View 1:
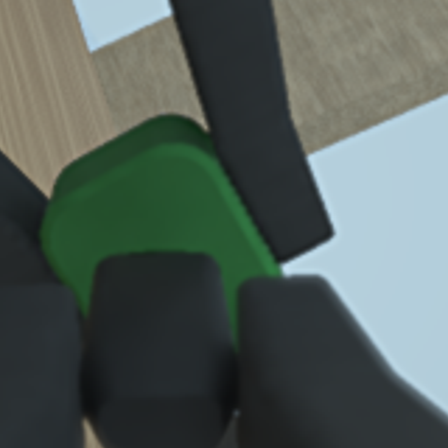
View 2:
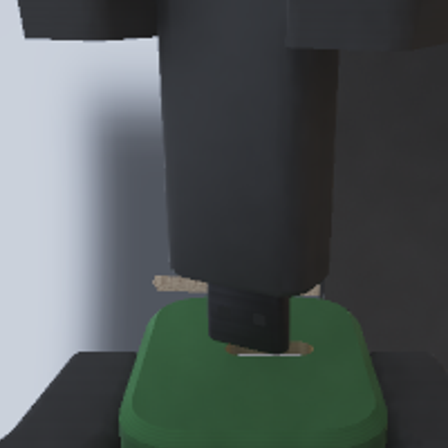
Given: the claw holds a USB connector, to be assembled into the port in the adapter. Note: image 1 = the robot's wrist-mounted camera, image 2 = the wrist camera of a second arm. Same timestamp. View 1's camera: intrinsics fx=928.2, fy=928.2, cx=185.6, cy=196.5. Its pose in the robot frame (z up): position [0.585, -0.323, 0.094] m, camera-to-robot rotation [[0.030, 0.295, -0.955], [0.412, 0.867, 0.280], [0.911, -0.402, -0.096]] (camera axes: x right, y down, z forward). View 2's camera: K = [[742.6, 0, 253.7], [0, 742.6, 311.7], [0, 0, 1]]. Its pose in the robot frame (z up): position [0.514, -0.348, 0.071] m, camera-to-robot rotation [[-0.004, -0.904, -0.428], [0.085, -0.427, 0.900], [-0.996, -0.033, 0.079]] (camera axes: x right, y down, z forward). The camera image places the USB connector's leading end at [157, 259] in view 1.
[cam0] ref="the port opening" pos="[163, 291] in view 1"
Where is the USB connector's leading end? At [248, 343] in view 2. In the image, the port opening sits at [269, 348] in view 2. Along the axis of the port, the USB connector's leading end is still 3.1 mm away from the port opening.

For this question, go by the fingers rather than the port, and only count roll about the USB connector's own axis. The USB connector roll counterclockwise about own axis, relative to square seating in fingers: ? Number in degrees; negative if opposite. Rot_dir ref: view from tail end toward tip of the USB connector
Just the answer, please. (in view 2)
0.0
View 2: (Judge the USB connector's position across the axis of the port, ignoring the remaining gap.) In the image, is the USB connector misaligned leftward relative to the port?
Yes
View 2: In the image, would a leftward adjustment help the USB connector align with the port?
No
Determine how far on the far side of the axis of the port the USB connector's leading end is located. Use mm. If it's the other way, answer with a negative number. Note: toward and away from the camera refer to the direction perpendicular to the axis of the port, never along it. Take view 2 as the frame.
-5.3
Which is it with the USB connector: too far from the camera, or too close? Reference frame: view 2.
Too close to the camera, 5.3 mm.
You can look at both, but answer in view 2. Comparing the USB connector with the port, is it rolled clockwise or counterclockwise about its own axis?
Clockwise
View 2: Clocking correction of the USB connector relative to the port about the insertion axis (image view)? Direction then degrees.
CCW 27.9 deg
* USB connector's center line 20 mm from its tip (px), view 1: [158, 337]
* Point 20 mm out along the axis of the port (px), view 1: [167, 373]
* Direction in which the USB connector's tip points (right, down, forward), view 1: [-0.04, -0.32, 0.95]
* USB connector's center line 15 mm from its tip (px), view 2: [247, 186]
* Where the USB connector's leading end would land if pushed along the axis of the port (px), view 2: [248, 372]
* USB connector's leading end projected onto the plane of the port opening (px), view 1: [156, 249]
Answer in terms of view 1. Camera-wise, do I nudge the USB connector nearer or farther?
farther
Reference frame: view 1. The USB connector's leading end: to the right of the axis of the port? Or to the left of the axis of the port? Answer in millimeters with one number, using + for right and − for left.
-0.6
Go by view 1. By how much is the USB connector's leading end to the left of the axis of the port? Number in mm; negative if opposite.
0.6
